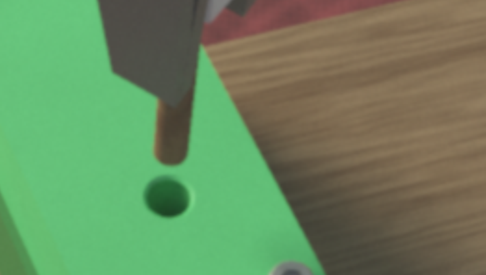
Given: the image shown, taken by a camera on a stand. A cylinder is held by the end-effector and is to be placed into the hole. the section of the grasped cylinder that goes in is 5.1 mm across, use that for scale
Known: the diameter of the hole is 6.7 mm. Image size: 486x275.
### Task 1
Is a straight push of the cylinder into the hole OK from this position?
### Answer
Yes. It's lined up and straight, so slide it straight in.

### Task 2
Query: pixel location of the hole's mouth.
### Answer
[169, 196]

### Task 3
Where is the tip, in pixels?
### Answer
[170, 153]

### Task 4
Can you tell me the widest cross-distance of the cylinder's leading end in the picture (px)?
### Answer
29

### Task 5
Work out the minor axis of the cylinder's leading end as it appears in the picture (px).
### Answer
25

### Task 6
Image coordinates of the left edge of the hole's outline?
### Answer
[146, 194]

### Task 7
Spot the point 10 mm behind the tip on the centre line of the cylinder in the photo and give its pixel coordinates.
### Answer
[174, 115]

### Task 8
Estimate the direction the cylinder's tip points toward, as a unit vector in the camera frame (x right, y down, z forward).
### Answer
[-0.04, 0.49, 0.87]

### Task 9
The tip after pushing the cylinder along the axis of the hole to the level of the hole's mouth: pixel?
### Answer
[166, 198]

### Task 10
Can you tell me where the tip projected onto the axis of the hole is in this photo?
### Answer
[173, 151]

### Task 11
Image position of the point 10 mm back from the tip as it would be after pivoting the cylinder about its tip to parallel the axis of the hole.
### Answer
[174, 115]

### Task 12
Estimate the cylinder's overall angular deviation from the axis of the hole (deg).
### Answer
0
